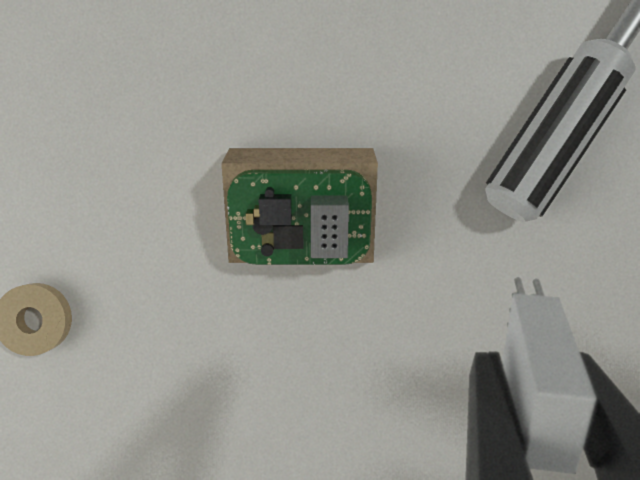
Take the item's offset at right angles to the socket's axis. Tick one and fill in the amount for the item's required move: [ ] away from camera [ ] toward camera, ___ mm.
Away from camera, 8 mm

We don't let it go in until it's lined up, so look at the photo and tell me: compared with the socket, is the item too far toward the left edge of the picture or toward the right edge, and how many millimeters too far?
Toward the right edge, 42 mm

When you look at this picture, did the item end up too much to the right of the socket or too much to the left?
right

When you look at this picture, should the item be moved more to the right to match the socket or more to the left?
left

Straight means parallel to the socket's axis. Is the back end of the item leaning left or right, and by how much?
Left, 10°
